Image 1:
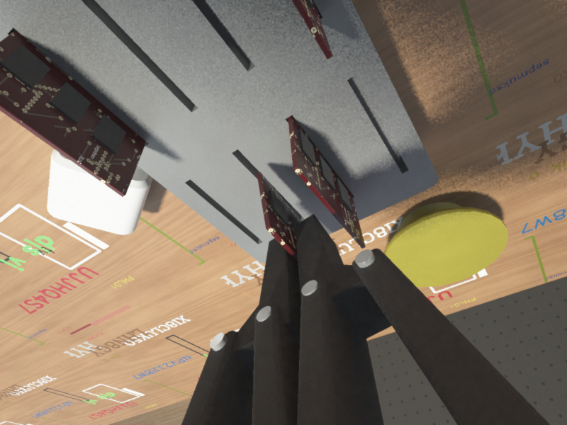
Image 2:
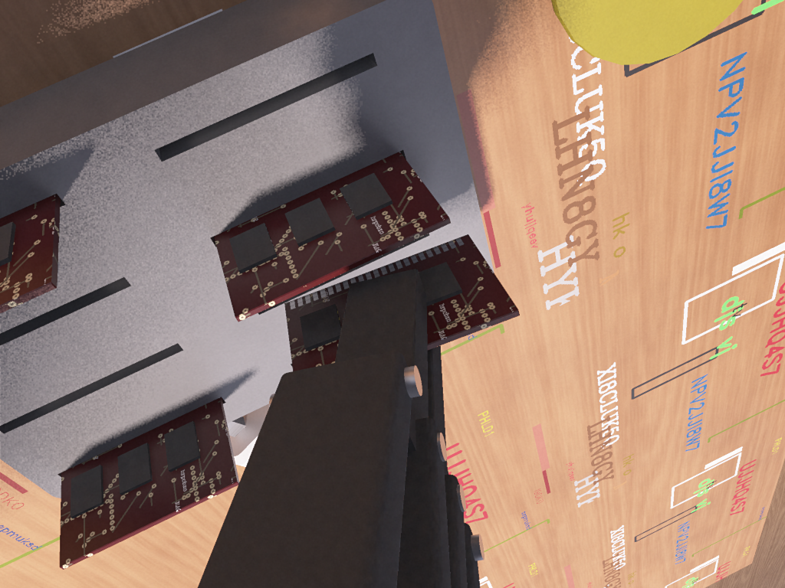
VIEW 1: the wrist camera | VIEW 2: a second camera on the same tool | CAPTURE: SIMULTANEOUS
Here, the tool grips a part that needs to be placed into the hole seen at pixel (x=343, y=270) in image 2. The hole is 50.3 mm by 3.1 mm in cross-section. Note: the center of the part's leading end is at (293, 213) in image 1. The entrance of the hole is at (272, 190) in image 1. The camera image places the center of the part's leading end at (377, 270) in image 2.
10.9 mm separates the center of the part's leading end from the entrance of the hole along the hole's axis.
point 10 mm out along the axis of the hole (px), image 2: (354, 294)
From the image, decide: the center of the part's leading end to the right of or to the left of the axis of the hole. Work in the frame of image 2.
right
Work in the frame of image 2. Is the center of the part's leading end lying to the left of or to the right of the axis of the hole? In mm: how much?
right, 8 mm
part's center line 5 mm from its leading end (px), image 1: (295, 220)
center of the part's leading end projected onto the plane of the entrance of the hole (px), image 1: (291, 195)
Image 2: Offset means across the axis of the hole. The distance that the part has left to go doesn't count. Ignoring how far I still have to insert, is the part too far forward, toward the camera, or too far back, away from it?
It's too far forward.
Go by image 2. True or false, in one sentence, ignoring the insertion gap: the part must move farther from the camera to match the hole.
True, it must move farther from the camera.
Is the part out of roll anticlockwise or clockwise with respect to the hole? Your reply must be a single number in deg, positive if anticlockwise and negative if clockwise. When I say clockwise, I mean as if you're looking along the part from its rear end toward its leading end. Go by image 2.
-1.4
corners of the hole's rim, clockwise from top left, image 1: (231, 153), (237, 149), (306, 220), (300, 223)
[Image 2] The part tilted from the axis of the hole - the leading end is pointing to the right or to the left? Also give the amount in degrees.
right, 4.7°
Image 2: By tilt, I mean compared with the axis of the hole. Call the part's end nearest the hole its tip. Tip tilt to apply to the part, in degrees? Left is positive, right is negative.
+4.7°
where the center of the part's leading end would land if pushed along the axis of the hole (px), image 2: (363, 246)
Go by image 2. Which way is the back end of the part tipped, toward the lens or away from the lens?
Toward the lens
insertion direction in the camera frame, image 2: [-0.34, -0.62, 0.71]
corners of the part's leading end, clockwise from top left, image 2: (286, 302), (466, 234), (467, 239), (288, 307)
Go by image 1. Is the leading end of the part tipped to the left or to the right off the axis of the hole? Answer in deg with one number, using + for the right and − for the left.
-5.9
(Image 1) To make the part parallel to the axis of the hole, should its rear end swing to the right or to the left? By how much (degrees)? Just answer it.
left, 5.9°
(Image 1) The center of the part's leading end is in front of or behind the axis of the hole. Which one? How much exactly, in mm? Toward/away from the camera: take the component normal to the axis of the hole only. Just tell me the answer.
behind, 4 mm
